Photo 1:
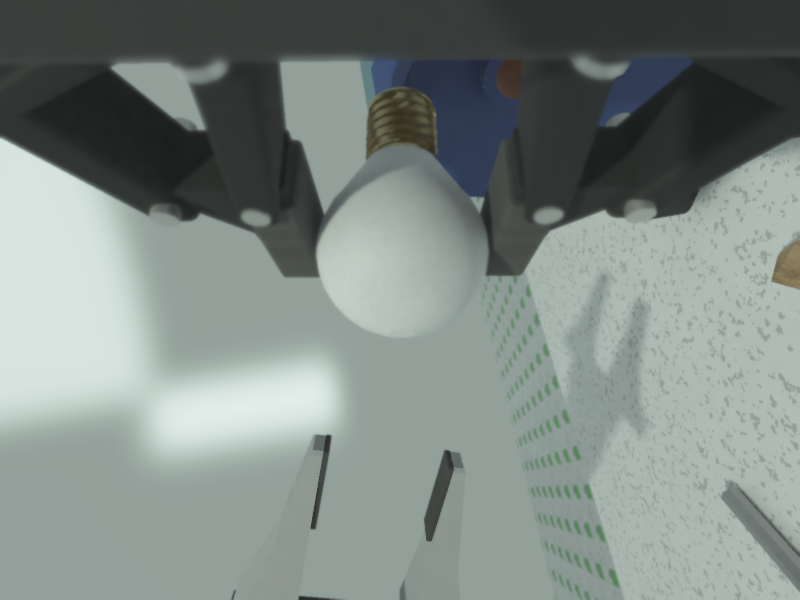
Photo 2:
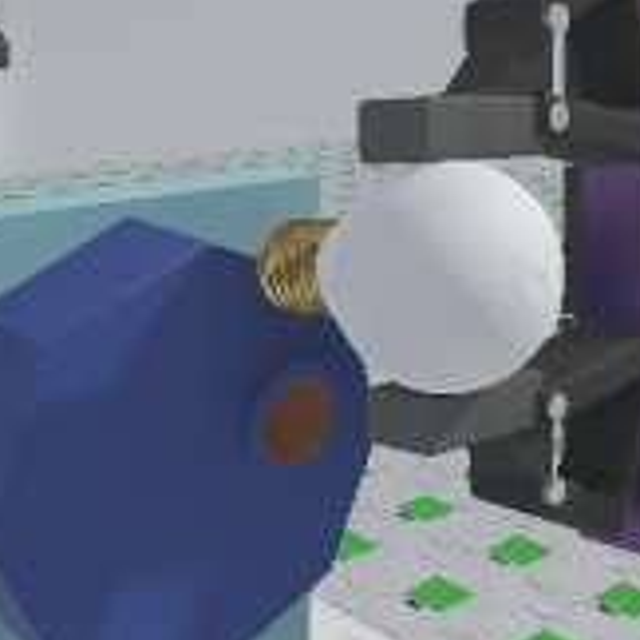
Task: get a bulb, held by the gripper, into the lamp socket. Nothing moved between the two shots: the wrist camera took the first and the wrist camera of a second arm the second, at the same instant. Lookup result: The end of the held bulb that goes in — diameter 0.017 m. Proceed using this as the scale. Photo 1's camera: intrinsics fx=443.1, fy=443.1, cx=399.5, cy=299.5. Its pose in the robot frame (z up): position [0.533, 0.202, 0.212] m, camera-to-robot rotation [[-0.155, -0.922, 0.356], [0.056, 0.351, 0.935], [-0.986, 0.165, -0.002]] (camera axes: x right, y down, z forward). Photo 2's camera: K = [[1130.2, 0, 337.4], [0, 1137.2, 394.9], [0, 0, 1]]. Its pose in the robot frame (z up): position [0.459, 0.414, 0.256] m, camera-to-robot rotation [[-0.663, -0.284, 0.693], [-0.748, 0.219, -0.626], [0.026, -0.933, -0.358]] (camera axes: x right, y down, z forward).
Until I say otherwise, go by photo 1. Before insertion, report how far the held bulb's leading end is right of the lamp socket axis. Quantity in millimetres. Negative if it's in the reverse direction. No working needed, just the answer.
-32.3
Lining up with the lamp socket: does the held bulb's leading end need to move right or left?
Right
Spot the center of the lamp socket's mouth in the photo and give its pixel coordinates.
(533, 69)
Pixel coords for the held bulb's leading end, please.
(401, 112)
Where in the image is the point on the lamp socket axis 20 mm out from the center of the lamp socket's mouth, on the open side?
(557, 136)
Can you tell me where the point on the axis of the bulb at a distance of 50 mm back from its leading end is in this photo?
(402, 304)
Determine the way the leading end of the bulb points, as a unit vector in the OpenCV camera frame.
[0.00, -0.93, 0.36]
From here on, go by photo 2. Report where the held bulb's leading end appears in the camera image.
(291, 264)
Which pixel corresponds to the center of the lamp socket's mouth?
(298, 421)
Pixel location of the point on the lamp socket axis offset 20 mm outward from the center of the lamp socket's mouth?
(368, 455)
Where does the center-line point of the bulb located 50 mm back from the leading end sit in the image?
(503, 283)
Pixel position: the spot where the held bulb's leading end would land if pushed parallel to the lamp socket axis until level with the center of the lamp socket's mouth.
(283, 261)
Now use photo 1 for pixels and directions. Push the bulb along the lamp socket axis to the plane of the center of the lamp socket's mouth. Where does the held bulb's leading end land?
(399, 105)
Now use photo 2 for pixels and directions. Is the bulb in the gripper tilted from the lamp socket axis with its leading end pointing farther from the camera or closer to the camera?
Farther
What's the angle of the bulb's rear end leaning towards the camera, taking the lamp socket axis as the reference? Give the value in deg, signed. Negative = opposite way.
4
